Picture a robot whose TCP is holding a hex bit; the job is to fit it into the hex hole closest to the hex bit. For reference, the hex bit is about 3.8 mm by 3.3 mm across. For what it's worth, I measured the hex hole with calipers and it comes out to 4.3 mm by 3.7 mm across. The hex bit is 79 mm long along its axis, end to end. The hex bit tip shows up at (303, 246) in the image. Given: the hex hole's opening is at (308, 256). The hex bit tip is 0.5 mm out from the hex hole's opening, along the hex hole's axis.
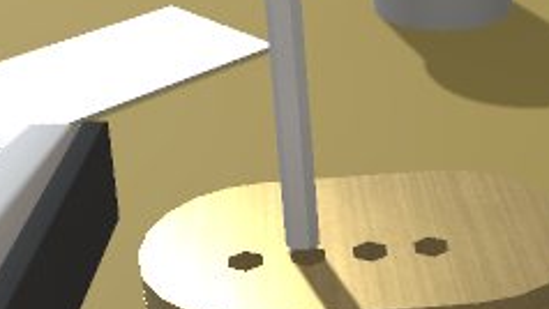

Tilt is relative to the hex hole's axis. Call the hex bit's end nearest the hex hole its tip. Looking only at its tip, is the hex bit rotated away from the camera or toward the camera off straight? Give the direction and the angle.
Toward the camera, 14°
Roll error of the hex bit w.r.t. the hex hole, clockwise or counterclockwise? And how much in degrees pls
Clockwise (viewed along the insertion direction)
Unclear from this view: somewhere between 15° counterclockwise and 45° counterclockwise. A closer look or another angle would help.
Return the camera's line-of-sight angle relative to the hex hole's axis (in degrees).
58
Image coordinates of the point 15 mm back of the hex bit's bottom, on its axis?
(292, 112)
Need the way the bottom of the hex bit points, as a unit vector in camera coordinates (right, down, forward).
[0.06, 0.96, 0.26]
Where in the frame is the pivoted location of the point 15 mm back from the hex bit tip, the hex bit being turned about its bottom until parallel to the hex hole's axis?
(295, 123)
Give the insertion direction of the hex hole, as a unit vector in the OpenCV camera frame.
[0.01, 0.88, 0.48]
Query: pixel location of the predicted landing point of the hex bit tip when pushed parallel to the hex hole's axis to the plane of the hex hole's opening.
(303, 250)
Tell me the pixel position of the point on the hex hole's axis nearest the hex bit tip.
(307, 252)
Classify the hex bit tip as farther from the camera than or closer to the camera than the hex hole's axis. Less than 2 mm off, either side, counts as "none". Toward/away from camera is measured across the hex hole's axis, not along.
none
